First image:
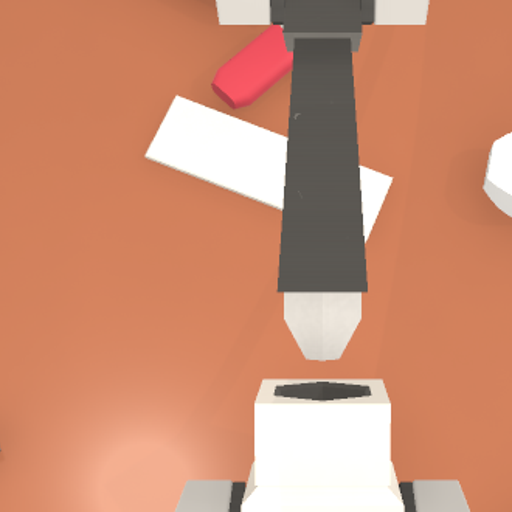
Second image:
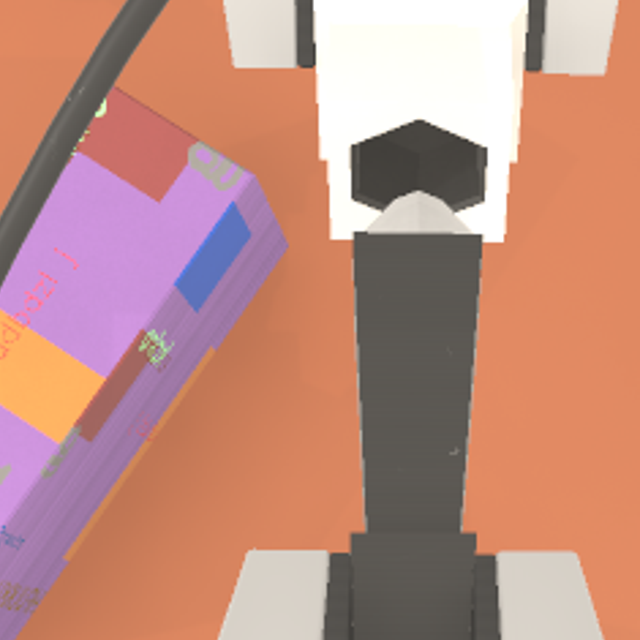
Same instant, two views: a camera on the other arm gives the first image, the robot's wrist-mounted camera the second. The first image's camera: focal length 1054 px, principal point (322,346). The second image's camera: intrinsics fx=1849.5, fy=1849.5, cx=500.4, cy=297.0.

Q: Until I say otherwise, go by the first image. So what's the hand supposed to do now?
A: It's lined up and straight, so guide it straight in.
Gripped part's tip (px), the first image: (322,357)
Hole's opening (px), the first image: (322,390)
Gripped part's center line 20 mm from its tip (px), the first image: (322,189)
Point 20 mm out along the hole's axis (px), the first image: (322,224)
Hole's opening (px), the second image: (418,174)
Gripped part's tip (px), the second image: (418,209)
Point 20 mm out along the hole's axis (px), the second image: (415,359)
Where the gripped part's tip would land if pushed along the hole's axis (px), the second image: (418,174)
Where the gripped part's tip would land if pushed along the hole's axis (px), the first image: (322,390)
